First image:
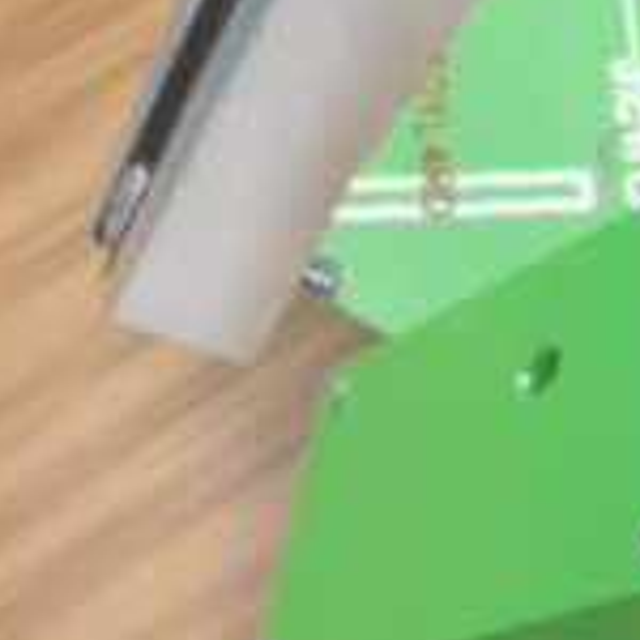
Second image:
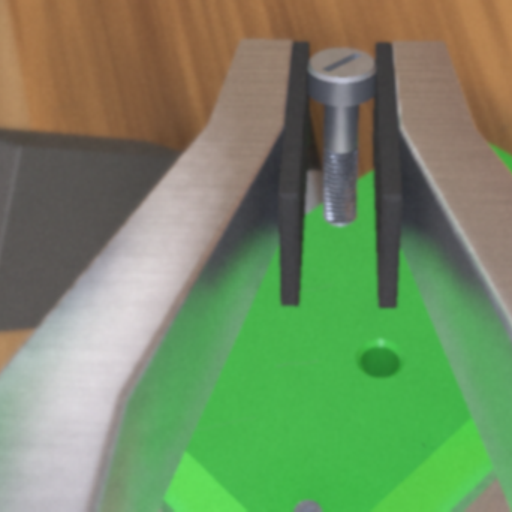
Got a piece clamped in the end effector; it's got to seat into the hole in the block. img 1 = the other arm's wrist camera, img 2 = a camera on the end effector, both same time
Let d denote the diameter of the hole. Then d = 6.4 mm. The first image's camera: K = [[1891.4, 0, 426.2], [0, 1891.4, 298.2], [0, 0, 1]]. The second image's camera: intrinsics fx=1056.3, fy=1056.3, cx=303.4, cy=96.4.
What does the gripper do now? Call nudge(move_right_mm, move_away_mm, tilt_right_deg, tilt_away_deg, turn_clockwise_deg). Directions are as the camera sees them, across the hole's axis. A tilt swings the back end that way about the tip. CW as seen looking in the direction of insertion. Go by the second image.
nudge(6.9, 0.4, 0, -6, 0)
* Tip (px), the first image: (335,284)
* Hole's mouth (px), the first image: (539,371)
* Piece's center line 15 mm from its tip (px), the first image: (210,237)
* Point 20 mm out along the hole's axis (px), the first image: (403,302)
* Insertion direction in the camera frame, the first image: [0.81, 0.42, 0.42]
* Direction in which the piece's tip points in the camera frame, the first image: [0.86, 0.32, 0.39]
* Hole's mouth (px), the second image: (380,358)
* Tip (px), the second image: (339,216)
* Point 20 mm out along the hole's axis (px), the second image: (384,271)
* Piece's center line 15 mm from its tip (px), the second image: (341,128)
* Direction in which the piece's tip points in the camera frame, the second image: [0.01, 0.87, 0.50]
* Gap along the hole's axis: 31 mm
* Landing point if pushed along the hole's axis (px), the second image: (338,358)
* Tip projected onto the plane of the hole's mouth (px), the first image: (557,396)
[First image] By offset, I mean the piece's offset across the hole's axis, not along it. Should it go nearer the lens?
No
